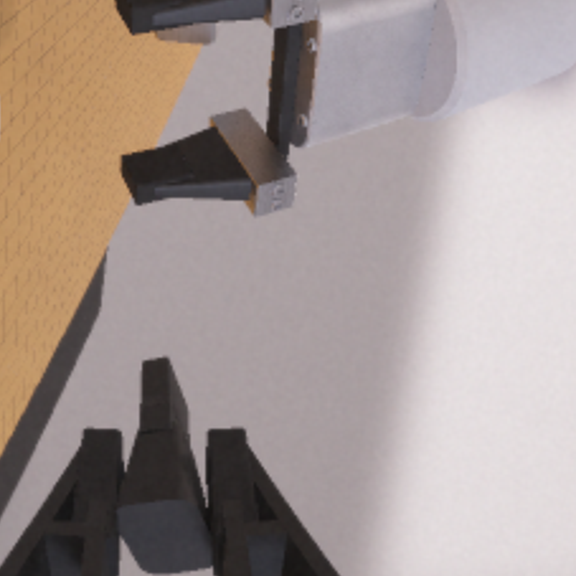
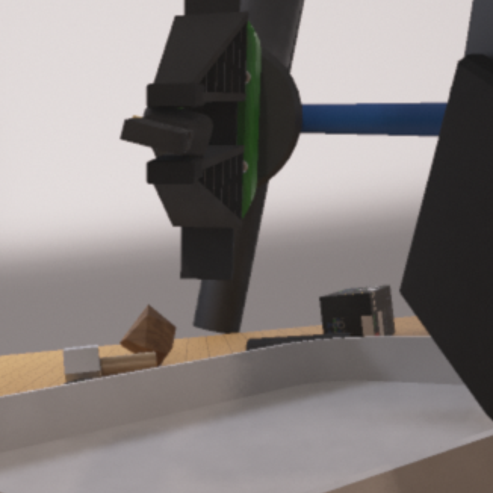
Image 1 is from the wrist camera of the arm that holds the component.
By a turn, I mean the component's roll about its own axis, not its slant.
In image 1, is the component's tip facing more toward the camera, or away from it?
Away

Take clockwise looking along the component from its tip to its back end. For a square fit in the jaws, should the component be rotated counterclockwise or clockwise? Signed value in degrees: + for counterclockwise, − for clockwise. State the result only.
15
